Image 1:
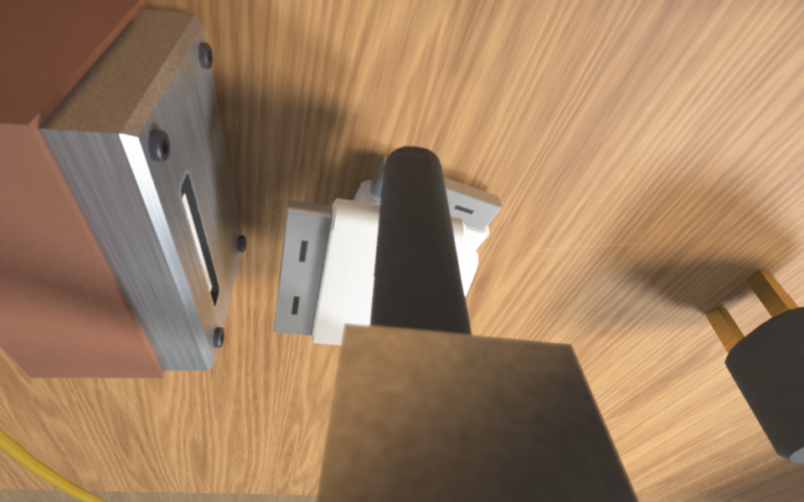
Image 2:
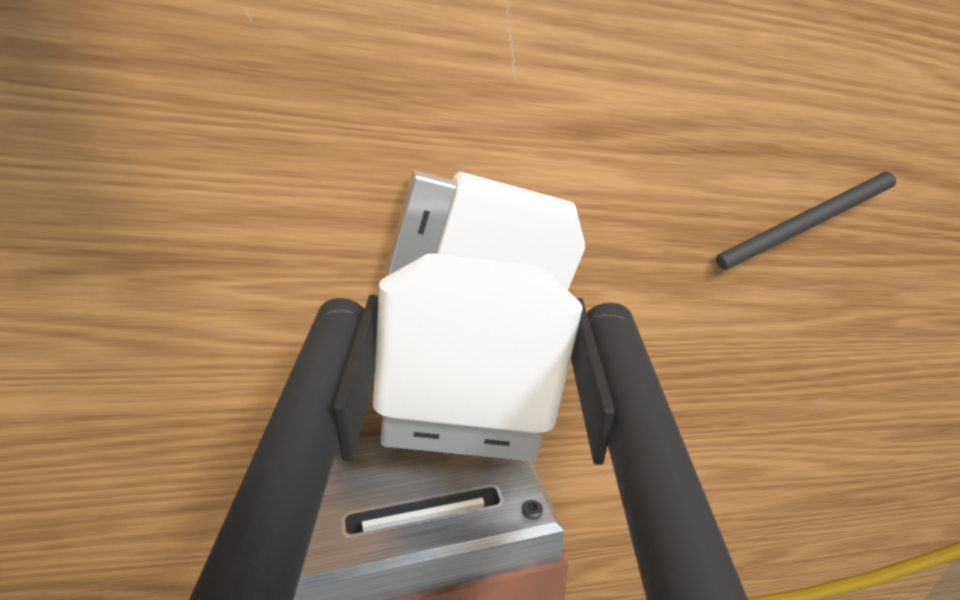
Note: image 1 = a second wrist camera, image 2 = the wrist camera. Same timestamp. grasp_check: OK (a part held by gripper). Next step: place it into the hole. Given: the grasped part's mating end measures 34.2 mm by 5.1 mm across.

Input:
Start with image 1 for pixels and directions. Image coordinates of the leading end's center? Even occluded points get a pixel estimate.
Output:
(280, 270)
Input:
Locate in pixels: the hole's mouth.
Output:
(202, 247)
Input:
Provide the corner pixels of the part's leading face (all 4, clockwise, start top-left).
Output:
(289, 197), (275, 320), (272, 334), (287, 209)
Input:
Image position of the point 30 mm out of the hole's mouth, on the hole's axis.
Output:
(351, 253)
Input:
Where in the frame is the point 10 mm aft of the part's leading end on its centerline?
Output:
(325, 275)
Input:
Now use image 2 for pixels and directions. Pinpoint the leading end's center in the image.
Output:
(459, 446)
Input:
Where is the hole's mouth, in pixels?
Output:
(424, 509)
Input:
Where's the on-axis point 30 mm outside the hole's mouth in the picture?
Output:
(416, 402)
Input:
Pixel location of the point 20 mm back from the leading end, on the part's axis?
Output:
(470, 370)
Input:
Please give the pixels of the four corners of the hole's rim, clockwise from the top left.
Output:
(344, 515), (495, 485), (502, 504), (345, 535)
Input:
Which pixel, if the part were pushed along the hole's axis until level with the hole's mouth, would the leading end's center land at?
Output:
(461, 494)
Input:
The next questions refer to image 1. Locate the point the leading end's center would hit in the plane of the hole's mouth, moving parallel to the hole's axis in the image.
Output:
(213, 268)
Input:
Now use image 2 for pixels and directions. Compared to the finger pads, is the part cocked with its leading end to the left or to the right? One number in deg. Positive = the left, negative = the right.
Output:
6
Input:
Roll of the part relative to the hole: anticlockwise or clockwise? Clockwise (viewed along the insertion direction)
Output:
Clockwise
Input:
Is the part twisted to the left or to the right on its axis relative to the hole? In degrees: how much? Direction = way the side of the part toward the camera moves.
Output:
14° left
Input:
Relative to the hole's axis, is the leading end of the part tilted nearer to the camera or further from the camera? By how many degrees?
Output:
1° nearer
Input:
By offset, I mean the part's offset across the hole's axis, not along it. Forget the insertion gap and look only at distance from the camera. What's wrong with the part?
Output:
Too far from the camera.
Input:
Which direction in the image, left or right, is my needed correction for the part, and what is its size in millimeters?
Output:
Left, 8.5 mm
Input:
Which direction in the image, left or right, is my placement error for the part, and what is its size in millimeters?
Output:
Right, 8.5 mm
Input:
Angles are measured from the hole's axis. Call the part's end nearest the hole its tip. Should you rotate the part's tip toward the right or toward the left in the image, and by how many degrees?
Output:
Toward the right, 8°
